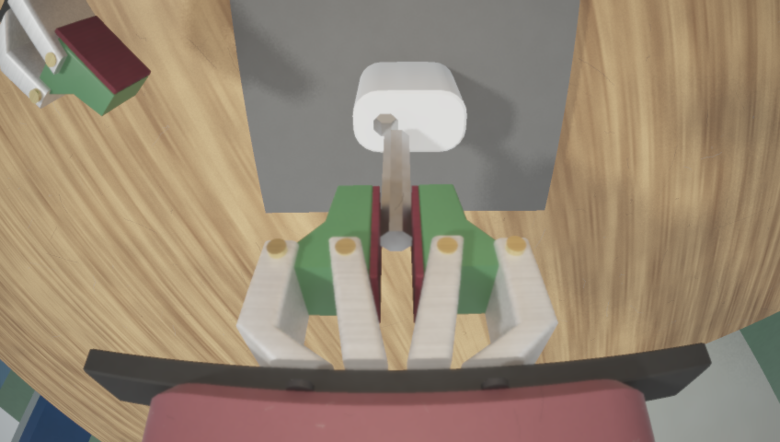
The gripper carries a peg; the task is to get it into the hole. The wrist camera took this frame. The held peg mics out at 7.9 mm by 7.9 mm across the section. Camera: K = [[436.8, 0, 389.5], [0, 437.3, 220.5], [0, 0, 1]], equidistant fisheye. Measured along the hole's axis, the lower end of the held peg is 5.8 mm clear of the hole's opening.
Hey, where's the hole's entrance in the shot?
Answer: (385, 125)

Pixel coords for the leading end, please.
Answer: (396, 139)

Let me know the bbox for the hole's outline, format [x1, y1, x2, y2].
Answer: [373, 113, 398, 136]

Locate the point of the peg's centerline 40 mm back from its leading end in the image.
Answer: (396, 238)

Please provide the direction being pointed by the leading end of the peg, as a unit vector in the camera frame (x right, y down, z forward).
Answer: [0.01, -0.75, 0.66]

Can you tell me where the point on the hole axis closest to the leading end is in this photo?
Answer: (385, 132)

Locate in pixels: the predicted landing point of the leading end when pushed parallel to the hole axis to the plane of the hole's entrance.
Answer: (396, 131)

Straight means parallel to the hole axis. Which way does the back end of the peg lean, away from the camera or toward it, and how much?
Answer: Away from the camera, 12 degrees.

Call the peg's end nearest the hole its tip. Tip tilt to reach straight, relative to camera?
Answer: 12° away from the camera.

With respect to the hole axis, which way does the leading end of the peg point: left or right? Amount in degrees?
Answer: right, 1 deg

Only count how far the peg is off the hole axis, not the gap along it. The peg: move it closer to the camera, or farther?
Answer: Closer

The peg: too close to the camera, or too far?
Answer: Too far

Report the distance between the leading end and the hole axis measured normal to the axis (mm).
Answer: 4.2 mm
